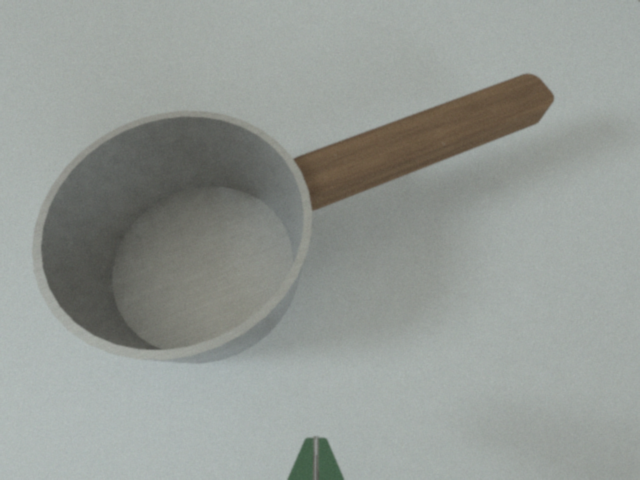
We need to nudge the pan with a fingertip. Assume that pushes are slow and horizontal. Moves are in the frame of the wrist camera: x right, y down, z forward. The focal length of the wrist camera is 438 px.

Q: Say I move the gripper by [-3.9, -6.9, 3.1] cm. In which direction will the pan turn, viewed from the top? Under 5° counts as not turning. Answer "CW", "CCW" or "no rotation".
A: no rotation

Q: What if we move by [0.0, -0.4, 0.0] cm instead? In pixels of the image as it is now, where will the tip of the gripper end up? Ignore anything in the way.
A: [316, 433]

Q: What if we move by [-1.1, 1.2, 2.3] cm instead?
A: [289, 448]
